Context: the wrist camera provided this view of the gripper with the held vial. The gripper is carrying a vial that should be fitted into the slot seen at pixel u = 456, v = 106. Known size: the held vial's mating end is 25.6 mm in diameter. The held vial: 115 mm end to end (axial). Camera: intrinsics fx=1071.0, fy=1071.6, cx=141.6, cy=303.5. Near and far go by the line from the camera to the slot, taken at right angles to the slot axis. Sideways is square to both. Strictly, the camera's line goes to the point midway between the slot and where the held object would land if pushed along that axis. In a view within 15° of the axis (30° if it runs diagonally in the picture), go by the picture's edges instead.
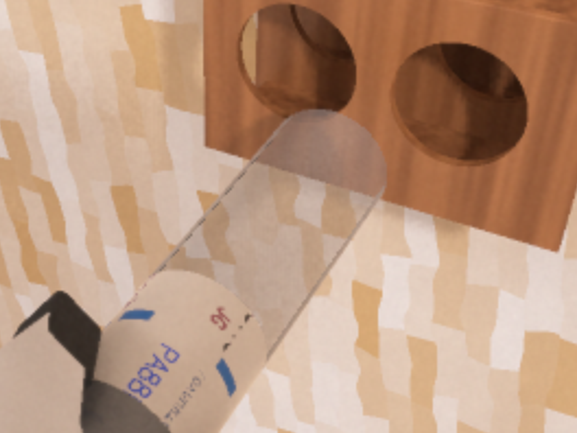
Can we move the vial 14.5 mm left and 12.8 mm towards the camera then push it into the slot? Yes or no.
No. That move goes the wrong way. Move the vial 14.5 mm right and 12.8 mm towards the camera. Then guide it straight in.
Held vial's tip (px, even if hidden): x=330, y=161
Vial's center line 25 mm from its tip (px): x=278, y=228
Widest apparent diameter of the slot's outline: 141 px
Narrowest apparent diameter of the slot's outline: 120 px
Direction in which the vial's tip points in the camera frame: [0.51, -0.60, 0.62]
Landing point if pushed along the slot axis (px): x=371, y=108
